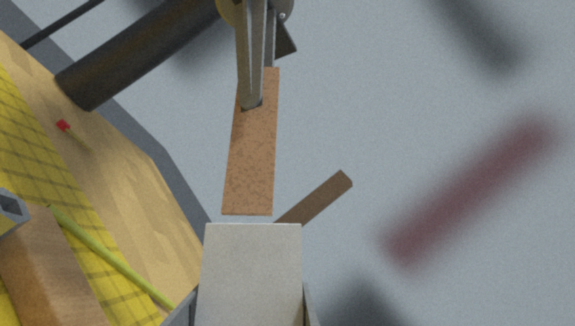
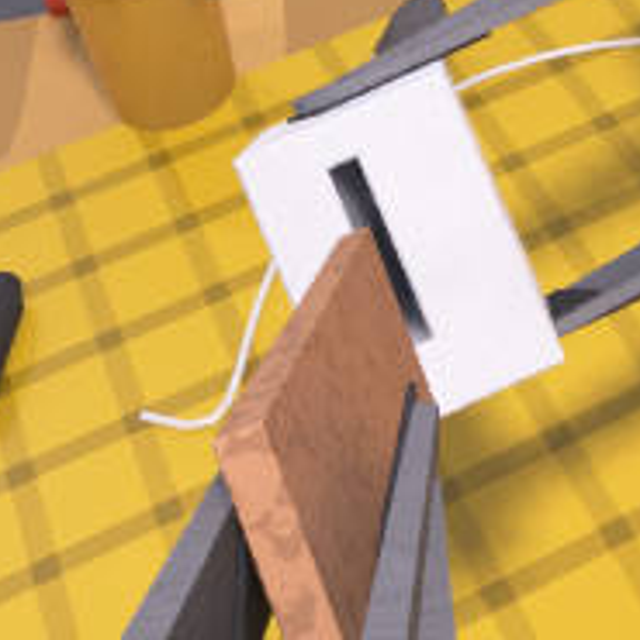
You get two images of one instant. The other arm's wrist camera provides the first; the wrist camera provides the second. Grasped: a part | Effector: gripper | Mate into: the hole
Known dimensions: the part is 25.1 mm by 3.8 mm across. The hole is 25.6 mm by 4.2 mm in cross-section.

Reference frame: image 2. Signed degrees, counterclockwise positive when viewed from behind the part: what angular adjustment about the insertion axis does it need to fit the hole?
+2

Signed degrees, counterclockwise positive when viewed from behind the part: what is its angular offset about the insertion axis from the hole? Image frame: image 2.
-2

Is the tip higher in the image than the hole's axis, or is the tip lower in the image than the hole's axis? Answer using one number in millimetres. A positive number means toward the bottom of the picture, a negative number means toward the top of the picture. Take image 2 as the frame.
7

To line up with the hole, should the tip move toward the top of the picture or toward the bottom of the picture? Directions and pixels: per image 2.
Up

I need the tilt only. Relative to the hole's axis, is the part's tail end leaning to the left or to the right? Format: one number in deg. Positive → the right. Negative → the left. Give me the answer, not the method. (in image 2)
-2

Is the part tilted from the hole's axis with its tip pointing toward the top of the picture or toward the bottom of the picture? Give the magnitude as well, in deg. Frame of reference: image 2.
1° down

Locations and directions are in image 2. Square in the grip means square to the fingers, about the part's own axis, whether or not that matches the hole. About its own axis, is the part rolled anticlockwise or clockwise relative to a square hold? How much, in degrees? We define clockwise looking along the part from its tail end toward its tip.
23° anticlockwise

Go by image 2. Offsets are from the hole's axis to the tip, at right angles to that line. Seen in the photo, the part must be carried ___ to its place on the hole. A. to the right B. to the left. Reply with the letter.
B
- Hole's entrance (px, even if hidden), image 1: (260, 233)
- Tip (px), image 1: (246, 214)
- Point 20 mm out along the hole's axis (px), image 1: (262, 193)
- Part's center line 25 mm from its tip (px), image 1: (250, 169)
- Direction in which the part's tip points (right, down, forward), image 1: [-0.03, 0.88, -0.48]
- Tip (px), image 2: (390, 326)
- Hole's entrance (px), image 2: (379, 254)
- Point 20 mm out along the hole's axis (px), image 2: (374, 283)
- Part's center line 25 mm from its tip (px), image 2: (375, 372)
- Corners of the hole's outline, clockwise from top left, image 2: (326, 170), (356, 157), (433, 339), (403, 353)
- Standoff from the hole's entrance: 9 mm
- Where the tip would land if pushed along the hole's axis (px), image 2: (392, 310)
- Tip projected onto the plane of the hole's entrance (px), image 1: (245, 233)
